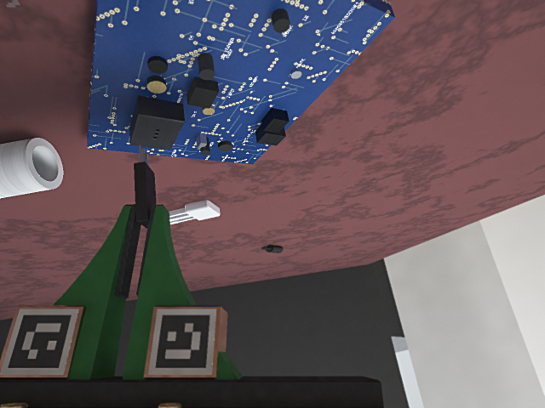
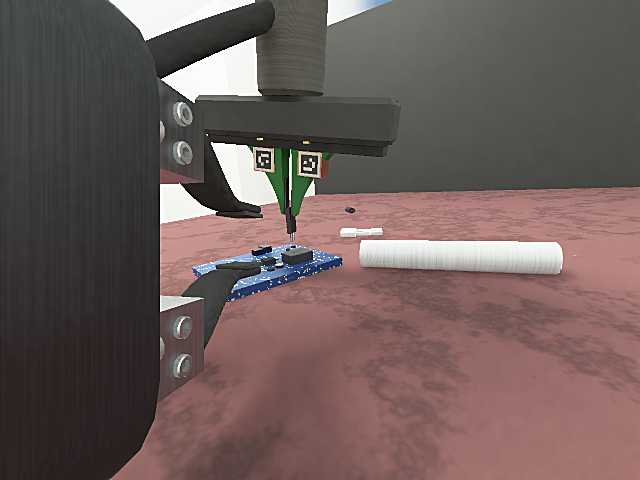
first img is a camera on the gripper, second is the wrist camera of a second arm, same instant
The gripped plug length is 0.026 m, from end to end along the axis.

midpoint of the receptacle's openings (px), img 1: (156, 134)
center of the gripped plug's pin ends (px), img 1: (143, 149)
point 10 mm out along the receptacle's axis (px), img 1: (158, 158)
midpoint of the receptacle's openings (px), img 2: (296, 251)
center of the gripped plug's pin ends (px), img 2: (292, 241)
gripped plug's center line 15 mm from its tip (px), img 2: (291, 222)
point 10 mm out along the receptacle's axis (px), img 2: (295, 239)
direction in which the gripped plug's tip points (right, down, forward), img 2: [0.07, 0.97, 0.23]
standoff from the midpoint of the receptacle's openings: 10.5 mm
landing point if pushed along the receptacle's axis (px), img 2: (294, 254)
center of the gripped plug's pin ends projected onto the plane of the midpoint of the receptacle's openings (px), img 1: (142, 122)
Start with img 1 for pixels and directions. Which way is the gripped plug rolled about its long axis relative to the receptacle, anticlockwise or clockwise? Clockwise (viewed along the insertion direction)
anticlockwise
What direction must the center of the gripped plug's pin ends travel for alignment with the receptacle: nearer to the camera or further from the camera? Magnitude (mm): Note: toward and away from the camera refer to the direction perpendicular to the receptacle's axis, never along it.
7.6 mm further
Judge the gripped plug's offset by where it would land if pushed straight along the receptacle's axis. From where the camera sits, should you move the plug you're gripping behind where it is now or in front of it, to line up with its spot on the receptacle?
Behind
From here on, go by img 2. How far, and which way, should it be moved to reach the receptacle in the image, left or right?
2.3 mm right
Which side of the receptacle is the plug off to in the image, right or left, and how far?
Left, 2.3 mm
